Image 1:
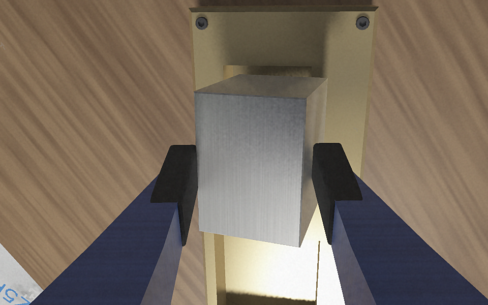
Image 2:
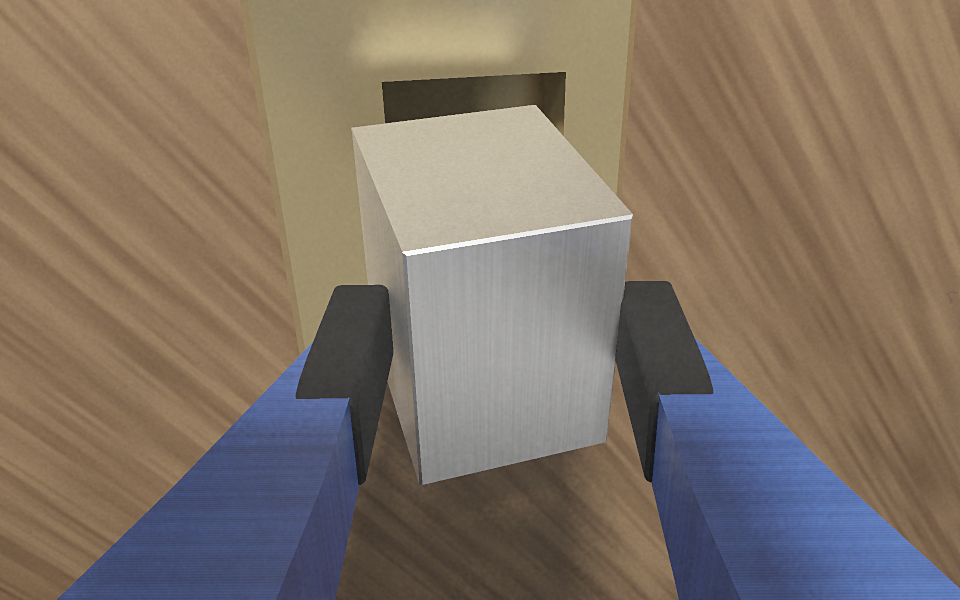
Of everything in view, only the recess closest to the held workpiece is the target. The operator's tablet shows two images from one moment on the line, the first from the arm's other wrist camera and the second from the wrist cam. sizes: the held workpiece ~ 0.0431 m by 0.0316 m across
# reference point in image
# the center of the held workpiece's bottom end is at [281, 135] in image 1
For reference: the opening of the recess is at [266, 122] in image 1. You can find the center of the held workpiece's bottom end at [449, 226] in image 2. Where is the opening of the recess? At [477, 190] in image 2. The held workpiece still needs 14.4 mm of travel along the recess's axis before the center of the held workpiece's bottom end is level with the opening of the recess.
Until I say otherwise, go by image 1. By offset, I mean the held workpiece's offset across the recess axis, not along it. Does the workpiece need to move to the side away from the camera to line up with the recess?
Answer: Yes

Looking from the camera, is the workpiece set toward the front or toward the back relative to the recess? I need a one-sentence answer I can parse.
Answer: It is set toward the front.

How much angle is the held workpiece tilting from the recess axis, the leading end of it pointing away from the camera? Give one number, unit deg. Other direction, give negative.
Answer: 1

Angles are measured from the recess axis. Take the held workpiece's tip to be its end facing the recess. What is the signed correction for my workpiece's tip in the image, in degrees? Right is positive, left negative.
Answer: -10°

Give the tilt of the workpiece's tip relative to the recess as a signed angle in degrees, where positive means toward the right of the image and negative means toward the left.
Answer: +10°
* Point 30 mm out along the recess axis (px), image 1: [256, 149]
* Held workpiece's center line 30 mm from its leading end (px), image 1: [257, 160]
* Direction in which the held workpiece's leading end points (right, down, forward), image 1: [0.31, -0.28, 0.91]
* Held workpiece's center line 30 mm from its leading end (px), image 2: [499, 322]
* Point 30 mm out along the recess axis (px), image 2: [498, 266]
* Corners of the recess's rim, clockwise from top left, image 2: [381, 81], [566, 71], [558, 281], [399, 294]
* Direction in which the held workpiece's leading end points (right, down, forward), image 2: [-0.29, -0.56, 0.78]
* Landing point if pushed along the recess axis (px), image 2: [442, 192]
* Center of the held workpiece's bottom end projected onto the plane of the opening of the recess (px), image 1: [283, 123]

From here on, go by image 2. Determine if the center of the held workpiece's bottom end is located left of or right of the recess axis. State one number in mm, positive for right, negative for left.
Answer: -6.8
